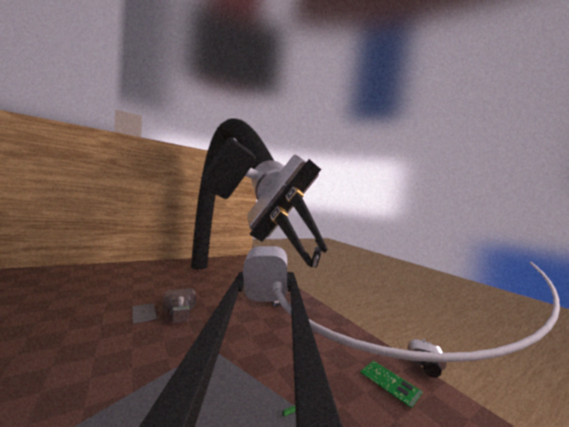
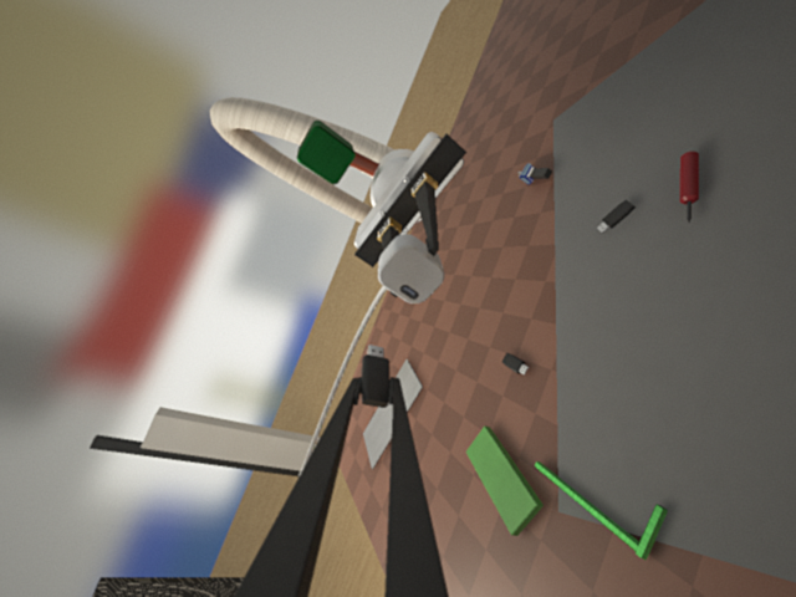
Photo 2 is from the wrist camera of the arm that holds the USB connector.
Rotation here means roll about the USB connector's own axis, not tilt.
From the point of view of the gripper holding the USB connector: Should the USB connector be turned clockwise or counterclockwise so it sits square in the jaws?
counterclockwise
